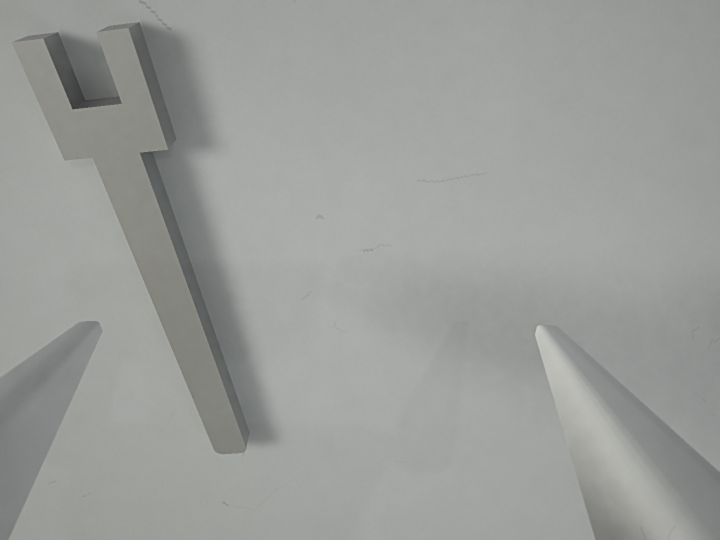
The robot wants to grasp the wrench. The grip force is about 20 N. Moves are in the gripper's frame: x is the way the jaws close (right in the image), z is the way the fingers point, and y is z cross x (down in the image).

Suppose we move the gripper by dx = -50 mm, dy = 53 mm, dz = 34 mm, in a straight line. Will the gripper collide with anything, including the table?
No.

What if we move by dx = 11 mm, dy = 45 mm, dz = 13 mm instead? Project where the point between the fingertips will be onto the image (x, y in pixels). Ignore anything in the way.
(363, 411)
